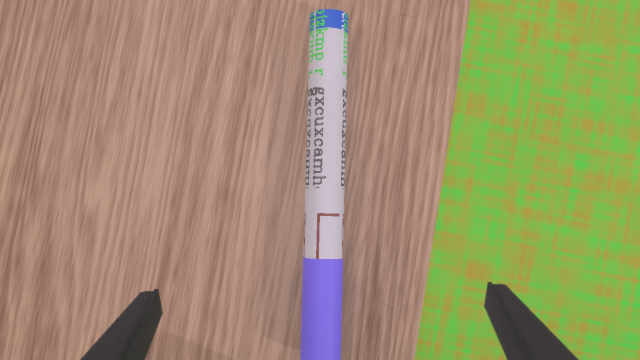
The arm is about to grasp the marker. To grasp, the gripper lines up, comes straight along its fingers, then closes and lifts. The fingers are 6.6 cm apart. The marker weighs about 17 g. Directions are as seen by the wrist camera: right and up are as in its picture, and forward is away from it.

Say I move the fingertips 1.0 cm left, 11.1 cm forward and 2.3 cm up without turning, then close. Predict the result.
It's held firmly, and lifts cleanly.

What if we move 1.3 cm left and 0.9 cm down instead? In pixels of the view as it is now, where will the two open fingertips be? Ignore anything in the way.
(99, 347) and (423, 340)

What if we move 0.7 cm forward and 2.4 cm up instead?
(170, 181) and (476, 174)

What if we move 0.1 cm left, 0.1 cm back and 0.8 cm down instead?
(153, 342) and (479, 335)

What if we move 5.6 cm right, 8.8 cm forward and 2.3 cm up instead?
(385, 185) and (565, 181)

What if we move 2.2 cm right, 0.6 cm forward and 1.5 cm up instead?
(273, 225) and (580, 219)
